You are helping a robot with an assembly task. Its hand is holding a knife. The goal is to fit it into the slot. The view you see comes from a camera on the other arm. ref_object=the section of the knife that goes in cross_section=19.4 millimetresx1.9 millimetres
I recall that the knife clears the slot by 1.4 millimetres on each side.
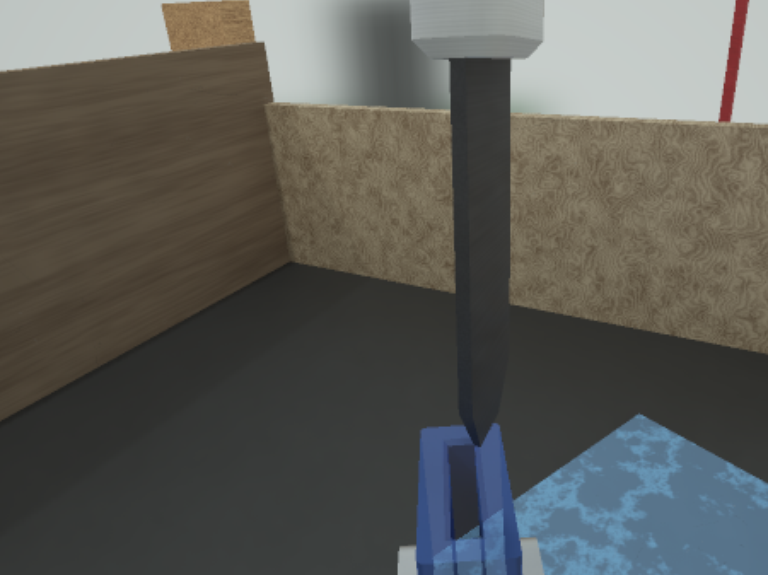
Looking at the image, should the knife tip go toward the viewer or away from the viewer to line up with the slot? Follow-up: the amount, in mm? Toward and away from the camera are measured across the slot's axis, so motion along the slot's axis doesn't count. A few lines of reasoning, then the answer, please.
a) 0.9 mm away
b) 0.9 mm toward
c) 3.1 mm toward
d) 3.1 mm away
Leading end at x=487, y=428, slot at x=463, y=482
Gap along the axis ≈ 10.2 mm
Pushed straight in, it lands at x=489, y=485
Its miss has a component of 3.8 px toward the viewer
Scale that way ≈ 4.21 px/mm
Offset = 3.8 / 4.21 = 0.9 mm
Answer: a
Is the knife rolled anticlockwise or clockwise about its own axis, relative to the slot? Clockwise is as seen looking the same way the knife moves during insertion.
clockwise
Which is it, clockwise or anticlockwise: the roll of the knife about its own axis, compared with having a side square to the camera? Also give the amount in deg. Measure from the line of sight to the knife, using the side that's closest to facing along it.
clockwise, 17°
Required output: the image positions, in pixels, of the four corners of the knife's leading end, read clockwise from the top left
x=492, y=411, x=498, y=412, x=480, y=447, x=474, y=445
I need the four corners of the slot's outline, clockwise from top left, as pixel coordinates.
x=447, y=441, x=474, y=440, x=484, y=533, x=450, y=535
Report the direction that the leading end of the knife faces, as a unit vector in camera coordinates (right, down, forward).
[0.03, 0.95, 0.32]
